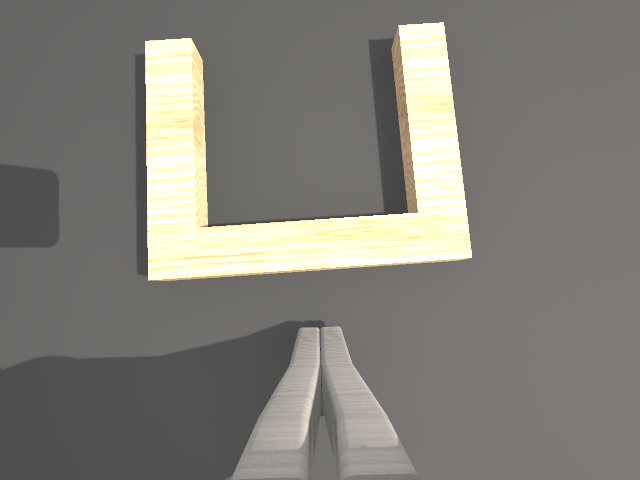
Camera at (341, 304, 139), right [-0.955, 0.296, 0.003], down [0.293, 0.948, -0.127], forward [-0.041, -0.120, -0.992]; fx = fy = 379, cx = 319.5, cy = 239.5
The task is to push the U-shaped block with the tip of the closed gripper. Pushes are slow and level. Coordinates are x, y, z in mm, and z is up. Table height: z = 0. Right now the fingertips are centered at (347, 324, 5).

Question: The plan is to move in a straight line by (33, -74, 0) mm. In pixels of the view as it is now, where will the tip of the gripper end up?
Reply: (174, 177)

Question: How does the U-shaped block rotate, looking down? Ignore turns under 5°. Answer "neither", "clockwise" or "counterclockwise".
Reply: clockwise
